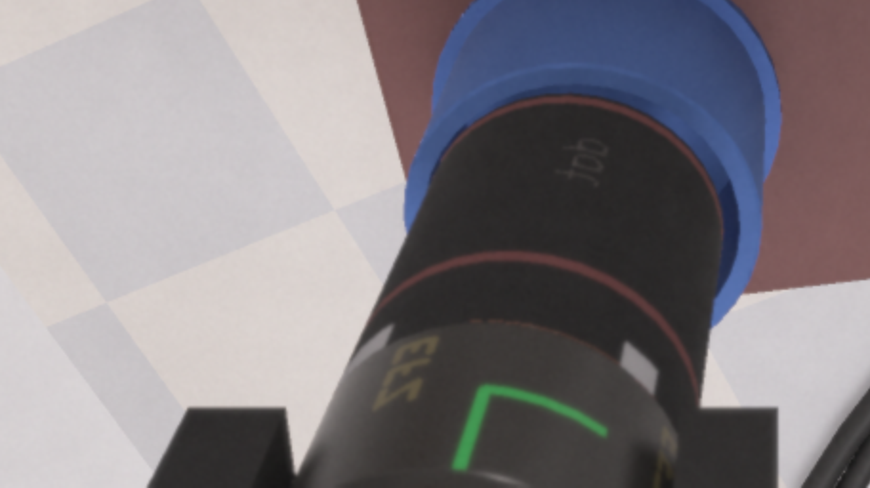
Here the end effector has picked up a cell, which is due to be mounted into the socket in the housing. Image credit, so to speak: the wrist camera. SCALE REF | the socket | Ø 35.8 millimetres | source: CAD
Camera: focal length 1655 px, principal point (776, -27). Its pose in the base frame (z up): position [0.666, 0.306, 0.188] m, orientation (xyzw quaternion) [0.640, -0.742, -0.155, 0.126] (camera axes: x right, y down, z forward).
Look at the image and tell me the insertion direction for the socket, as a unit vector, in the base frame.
[0.00, 0.00, -1.00]

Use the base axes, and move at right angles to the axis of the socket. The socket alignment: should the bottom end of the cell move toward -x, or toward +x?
-x

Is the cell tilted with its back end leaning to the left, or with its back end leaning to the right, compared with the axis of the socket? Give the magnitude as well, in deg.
2° left

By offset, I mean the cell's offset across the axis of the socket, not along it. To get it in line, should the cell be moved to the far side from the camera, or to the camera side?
To the far side from the camera, 2 mm.

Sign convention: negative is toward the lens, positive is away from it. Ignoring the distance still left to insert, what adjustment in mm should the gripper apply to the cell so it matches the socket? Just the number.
2

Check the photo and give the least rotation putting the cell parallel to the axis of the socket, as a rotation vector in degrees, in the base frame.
[2, 0, 0]
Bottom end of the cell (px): (576, 222)
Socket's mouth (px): (582, 225)
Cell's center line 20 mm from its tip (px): (545, 328)
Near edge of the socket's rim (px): (613, 88)
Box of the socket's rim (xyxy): [425, 84, 739, 356]
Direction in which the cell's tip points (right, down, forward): [0.04, -0.39, 0.92]
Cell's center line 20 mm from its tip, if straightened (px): (552, 328)
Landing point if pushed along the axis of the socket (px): (578, 211)
